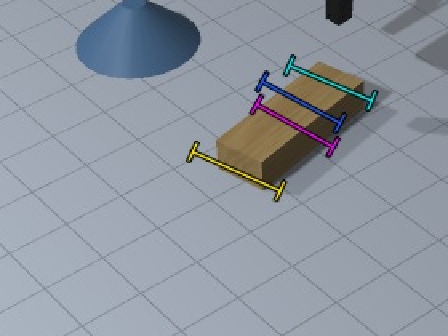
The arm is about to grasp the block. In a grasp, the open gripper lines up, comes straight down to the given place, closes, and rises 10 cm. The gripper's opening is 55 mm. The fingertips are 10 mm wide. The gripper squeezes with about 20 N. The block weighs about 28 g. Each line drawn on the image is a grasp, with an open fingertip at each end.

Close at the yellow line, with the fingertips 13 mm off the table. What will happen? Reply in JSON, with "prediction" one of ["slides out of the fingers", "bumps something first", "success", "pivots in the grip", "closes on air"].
{"prediction": "closes on air"}
